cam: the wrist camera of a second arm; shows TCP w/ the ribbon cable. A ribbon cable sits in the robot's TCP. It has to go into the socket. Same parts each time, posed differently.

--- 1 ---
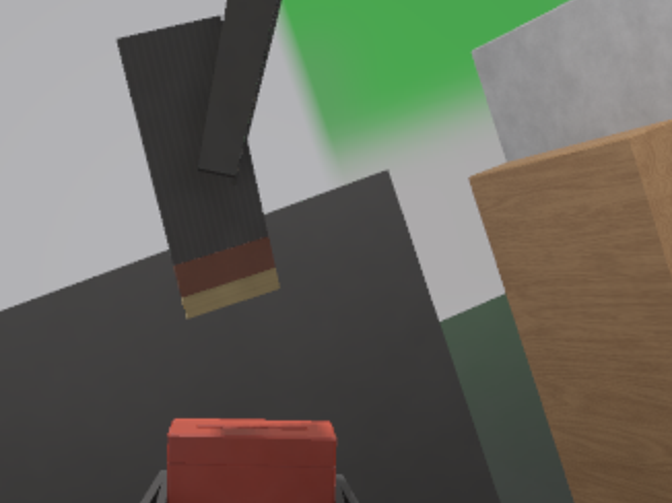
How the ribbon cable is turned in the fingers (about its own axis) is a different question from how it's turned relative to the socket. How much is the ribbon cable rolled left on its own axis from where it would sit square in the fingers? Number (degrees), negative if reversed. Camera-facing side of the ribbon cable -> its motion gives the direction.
-17
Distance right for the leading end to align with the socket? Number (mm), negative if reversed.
4
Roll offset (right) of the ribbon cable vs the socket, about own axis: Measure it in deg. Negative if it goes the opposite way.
21
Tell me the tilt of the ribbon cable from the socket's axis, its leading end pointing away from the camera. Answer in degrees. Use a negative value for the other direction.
12
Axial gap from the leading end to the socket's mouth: 21 mm

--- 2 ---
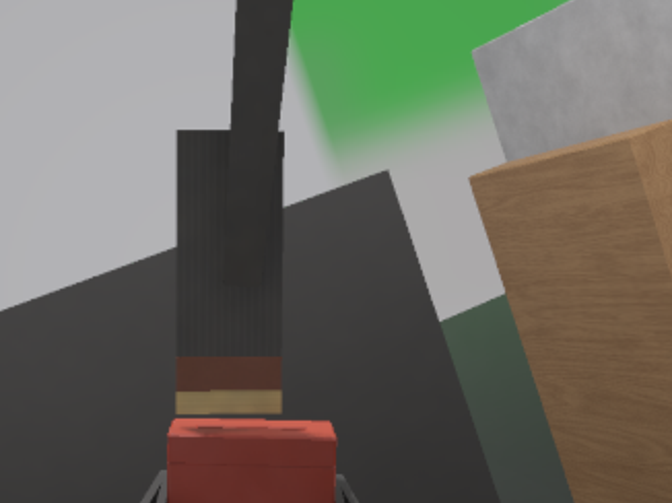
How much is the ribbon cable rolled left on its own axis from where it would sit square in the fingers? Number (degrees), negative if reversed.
-6
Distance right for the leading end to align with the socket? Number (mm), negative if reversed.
4
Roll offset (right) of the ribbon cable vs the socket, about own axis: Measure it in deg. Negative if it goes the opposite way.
6
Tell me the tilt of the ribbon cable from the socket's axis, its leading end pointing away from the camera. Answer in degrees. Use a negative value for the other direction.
0
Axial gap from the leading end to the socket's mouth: 2 mm

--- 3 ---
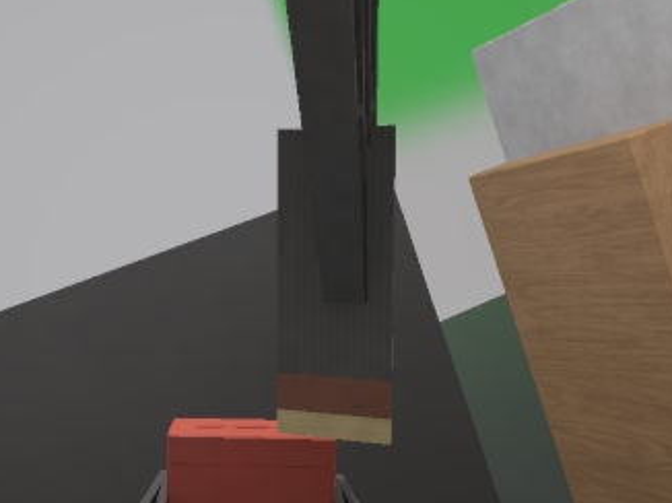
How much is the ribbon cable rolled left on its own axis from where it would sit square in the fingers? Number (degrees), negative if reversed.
0
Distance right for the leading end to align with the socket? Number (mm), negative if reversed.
-13
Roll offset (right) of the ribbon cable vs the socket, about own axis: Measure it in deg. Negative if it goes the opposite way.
-19
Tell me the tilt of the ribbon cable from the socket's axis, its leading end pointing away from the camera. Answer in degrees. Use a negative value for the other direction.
2
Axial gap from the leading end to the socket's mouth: 2 mm

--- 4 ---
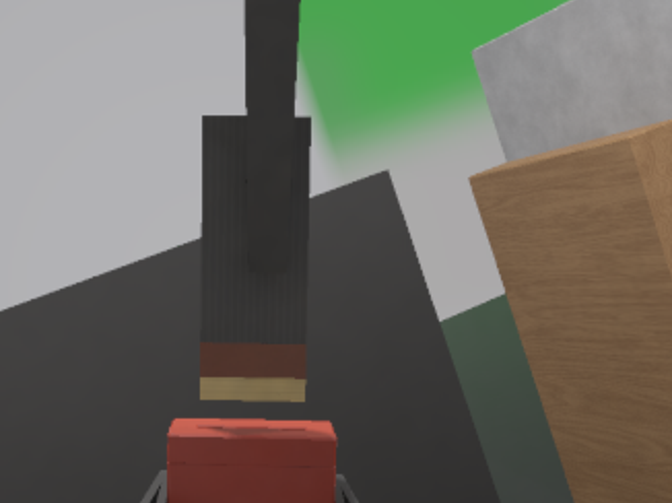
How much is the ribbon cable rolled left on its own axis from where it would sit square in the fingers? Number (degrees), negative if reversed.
0
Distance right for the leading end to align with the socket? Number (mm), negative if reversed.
0
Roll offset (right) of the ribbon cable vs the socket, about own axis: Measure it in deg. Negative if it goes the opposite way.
0
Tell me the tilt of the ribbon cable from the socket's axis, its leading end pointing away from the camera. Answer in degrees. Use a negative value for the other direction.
0
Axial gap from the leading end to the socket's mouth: 5 mm

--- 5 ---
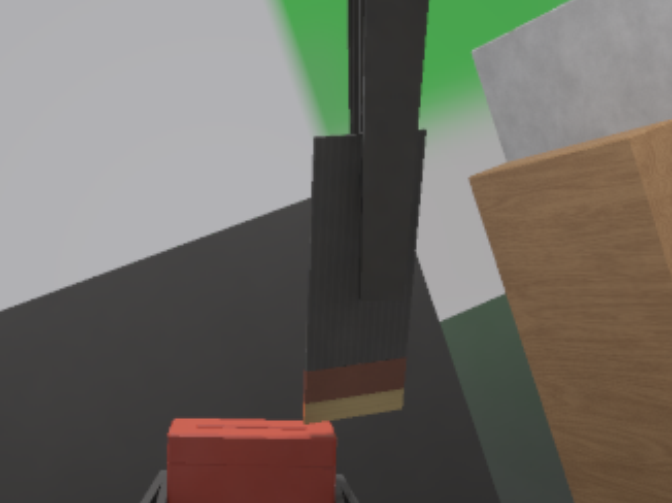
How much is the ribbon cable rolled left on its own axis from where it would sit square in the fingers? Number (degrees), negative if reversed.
-19
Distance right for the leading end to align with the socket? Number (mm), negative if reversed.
-17
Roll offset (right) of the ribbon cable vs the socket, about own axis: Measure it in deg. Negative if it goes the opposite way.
19
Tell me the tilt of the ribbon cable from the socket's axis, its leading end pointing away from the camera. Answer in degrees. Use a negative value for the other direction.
17
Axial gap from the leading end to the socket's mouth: 3 mm

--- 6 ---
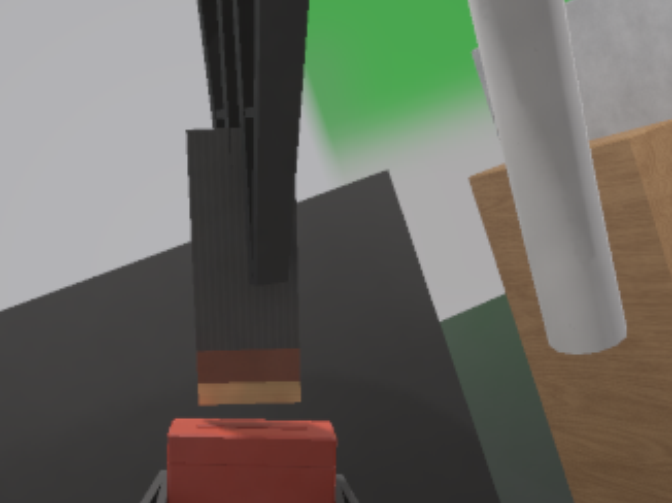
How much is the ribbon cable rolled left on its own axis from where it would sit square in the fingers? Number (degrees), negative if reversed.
30
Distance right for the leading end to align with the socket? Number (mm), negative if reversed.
0
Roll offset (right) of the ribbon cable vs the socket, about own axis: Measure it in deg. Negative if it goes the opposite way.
0
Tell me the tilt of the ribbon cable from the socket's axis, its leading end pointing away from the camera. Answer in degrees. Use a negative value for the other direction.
6
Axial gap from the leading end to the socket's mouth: 3 mm

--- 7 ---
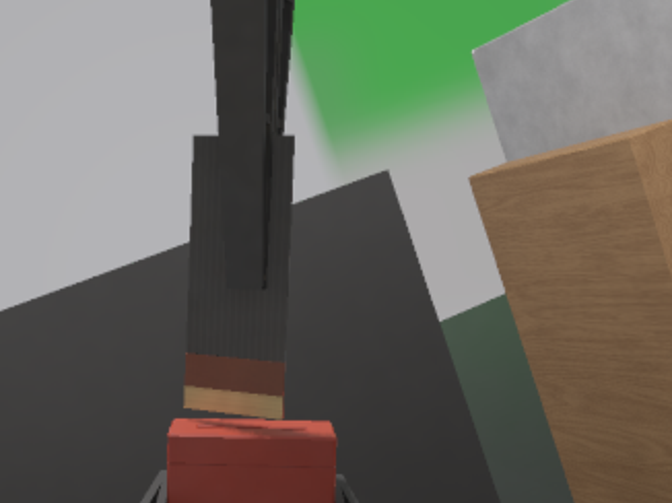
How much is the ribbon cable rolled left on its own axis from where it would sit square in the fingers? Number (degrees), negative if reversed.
0
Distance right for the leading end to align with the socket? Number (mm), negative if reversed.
3
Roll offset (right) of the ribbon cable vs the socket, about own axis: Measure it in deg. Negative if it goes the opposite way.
-17
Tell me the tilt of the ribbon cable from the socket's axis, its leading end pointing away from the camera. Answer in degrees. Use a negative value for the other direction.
0
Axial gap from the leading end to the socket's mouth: 2 mm

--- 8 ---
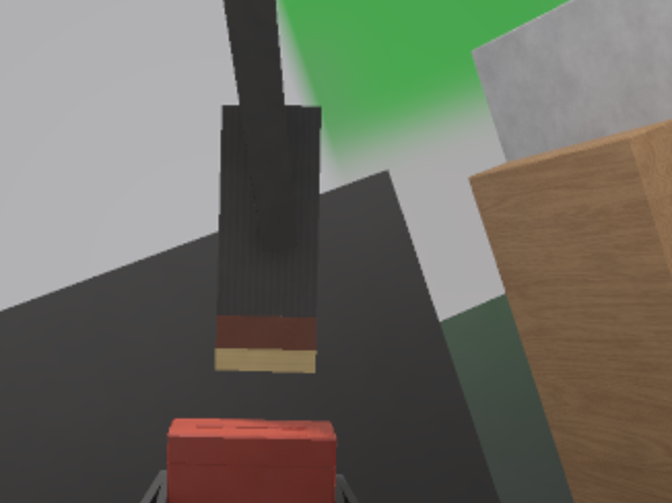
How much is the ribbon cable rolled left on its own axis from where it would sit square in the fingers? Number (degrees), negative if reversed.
2
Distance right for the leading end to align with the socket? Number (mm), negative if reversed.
-2
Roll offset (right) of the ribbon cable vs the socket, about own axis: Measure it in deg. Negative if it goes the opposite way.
-2
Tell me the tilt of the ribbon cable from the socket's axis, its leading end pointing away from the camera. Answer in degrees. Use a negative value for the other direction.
-6
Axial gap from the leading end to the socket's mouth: 8 mm
